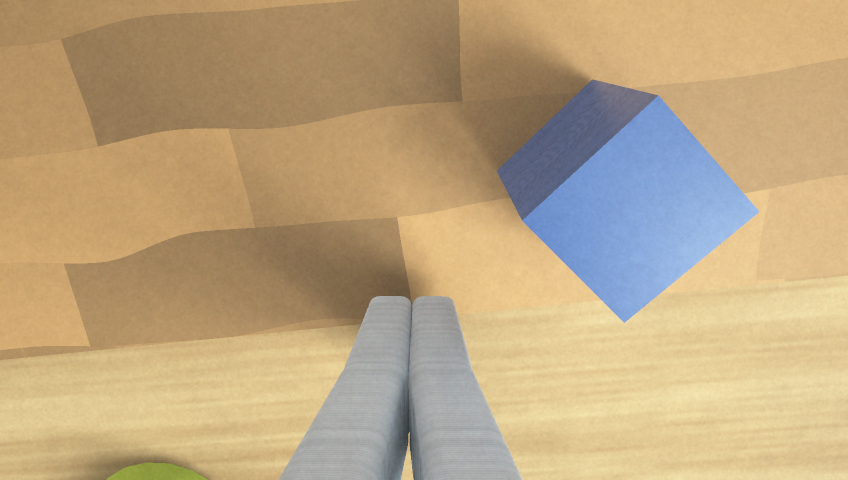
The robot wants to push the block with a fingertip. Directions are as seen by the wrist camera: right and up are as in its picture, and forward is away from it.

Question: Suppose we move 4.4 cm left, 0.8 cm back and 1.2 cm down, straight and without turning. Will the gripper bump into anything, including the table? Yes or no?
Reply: No

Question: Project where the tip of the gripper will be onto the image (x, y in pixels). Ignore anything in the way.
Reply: [187, 406]
